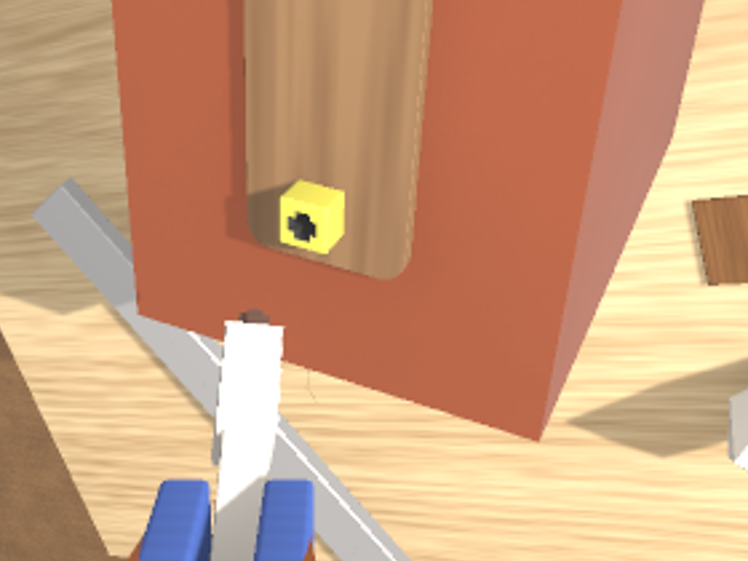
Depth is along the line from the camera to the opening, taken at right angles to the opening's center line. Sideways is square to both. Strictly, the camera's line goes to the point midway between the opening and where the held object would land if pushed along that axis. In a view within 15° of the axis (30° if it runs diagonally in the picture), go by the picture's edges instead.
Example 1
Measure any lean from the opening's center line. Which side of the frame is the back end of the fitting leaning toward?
Right
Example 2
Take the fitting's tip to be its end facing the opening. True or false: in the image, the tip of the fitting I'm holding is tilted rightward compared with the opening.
False
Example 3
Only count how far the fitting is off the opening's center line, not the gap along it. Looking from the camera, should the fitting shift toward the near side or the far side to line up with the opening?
Near side
